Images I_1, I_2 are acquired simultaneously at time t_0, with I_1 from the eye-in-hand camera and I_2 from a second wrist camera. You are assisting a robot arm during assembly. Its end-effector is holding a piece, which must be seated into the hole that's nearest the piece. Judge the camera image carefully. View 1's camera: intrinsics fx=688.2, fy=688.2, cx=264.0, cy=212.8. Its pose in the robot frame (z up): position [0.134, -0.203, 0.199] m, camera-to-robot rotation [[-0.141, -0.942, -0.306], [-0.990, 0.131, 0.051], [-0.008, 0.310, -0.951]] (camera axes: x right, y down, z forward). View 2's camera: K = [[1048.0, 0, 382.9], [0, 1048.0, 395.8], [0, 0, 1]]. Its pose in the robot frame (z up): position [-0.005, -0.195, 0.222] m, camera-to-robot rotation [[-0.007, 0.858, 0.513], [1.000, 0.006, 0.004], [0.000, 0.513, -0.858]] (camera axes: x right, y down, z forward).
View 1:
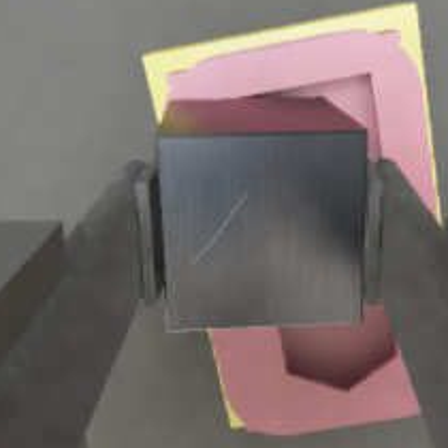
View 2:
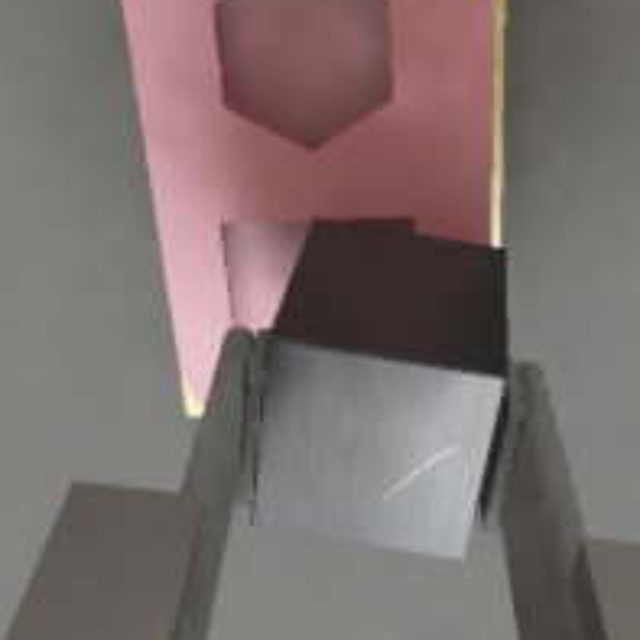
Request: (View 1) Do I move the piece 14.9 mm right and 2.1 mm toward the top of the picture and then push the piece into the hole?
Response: Not yet. Swing the piece's back end 5° left, pivoting on its leading end. Twist it 10° counterclockwise, as seen from its back end. Then make that move, and guide it straight in.

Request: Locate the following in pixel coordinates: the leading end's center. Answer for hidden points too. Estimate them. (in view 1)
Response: (248, 172)

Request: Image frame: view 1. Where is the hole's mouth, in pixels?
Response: (306, 161)

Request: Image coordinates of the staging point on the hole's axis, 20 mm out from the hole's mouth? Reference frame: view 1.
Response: (310, 182)

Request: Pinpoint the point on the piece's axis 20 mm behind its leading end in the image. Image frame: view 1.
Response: (253, 193)

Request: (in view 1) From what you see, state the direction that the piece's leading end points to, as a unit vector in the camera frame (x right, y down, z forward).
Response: [-0.08, -0.28, 0.96]

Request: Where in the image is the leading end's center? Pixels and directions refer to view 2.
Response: (396, 316)

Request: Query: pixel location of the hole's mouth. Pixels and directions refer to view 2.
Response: (323, 308)

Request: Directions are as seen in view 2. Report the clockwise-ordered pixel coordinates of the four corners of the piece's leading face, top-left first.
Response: (316, 218), (503, 249), (469, 406), (299, 378)

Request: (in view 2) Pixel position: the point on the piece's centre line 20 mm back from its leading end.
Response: (387, 365)

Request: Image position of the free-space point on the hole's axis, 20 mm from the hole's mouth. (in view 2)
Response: (318, 354)

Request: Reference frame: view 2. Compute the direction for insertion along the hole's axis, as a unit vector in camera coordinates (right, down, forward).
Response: [0.00, -0.51, 0.86]

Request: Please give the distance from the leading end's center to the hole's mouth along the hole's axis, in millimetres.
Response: 3.7 mm

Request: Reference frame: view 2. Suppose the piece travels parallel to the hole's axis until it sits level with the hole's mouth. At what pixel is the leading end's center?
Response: (396, 308)

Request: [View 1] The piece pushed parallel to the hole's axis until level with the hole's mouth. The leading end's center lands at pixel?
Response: (248, 169)

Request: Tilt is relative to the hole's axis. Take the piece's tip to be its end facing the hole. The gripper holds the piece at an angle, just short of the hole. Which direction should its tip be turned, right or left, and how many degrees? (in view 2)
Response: Left, 5 degrees

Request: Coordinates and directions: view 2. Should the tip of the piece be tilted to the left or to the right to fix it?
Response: The tip should be tilted to the left.
